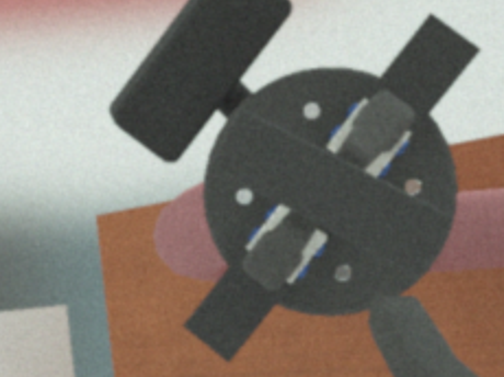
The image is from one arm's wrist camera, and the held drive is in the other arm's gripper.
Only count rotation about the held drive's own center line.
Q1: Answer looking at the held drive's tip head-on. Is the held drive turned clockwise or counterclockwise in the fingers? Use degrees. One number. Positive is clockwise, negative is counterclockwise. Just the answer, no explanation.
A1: -9.9

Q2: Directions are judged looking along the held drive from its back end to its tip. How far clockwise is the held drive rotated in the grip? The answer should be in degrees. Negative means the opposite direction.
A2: 9.9

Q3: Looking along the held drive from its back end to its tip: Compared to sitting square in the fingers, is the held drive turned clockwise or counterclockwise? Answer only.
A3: clockwise

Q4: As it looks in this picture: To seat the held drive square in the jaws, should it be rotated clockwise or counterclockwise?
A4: clockwise
